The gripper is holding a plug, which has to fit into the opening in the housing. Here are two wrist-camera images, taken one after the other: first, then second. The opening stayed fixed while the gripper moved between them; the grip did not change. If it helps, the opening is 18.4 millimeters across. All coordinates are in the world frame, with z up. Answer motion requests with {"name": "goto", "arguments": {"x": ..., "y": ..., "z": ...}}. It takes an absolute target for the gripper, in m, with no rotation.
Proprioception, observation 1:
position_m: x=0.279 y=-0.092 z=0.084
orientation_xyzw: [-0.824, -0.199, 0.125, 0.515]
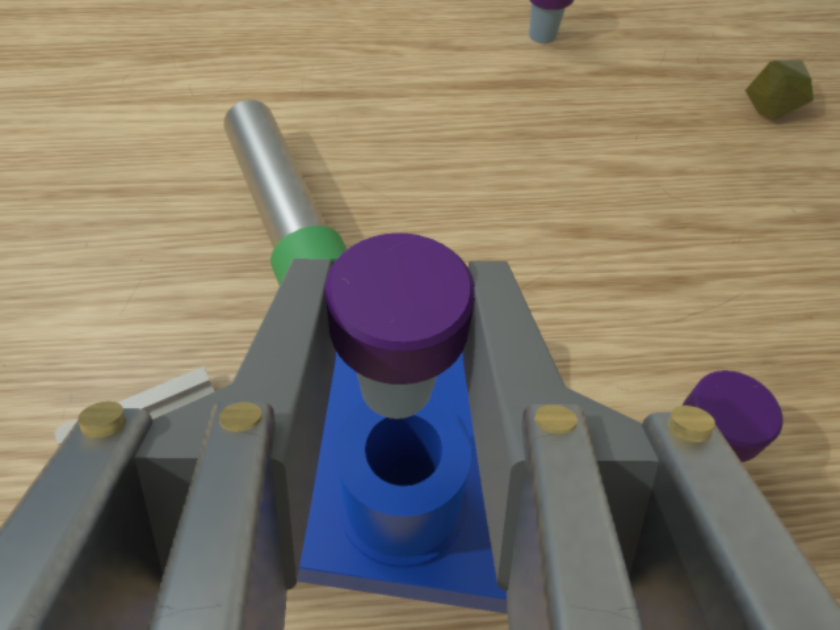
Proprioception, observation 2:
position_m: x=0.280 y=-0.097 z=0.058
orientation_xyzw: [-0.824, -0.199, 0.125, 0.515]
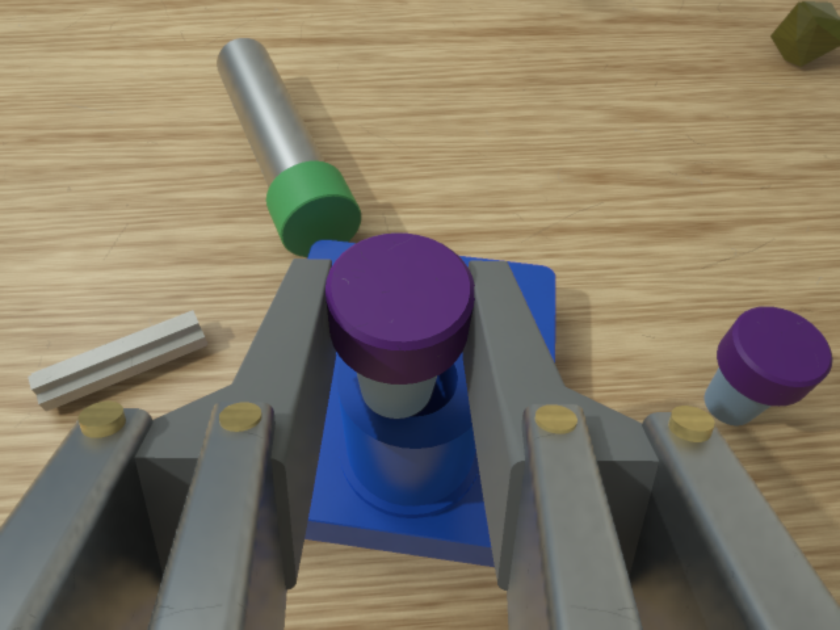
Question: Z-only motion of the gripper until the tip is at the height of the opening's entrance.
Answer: {"name": "goto", "arguments": {"x": 0.280, "y": -0.097, "z": 0.056}}
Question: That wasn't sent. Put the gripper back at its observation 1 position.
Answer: {"name": "goto", "arguments": {"x": 0.279, "y": -0.092, "z": 0.084}}
